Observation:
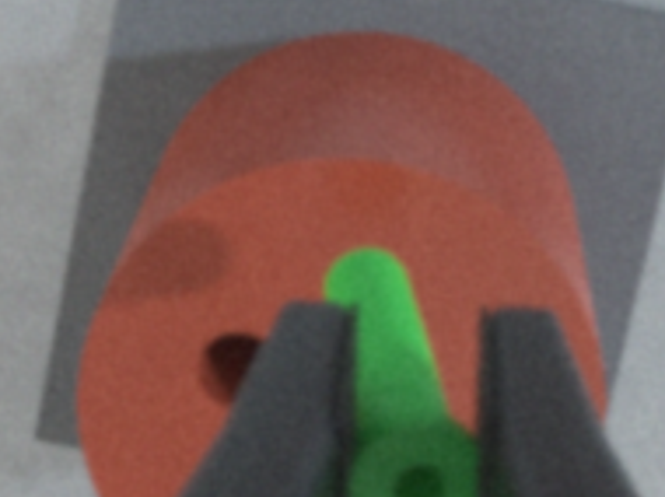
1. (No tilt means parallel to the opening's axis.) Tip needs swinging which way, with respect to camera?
Toward the camera.

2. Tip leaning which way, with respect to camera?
Away from the camera.

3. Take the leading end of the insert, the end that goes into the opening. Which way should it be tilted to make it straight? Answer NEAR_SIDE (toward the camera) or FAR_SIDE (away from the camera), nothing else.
NEAR_SIDE

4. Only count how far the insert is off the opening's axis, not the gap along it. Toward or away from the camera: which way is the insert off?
Toward the camera

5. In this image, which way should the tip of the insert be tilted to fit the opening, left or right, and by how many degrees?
Right, 8 degrees

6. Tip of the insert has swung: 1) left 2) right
1

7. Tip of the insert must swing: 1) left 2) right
2

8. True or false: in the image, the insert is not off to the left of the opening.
True

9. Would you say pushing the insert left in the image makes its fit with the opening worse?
No
